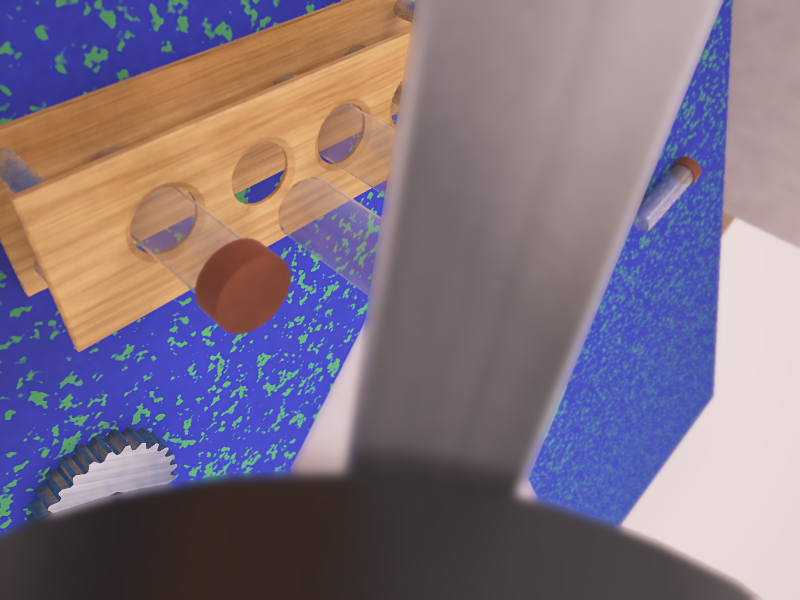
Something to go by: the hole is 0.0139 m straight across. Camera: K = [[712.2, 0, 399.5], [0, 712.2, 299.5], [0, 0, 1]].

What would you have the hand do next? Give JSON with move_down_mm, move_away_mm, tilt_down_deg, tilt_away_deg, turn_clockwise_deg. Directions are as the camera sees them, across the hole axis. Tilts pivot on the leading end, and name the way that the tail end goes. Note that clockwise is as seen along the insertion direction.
{"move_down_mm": -0.4, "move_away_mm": 0.3, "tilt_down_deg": 0, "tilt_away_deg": 0, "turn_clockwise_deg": 0}
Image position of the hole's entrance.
(263, 176)
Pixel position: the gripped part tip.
(302, 205)
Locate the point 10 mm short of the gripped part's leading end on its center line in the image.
(337, 229)
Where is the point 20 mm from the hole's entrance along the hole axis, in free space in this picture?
(329, 221)
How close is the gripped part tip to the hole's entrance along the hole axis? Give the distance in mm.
13 mm
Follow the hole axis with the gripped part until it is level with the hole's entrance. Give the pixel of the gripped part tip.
(261, 177)
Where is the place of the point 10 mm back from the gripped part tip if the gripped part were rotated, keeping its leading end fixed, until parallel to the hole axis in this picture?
(337, 229)
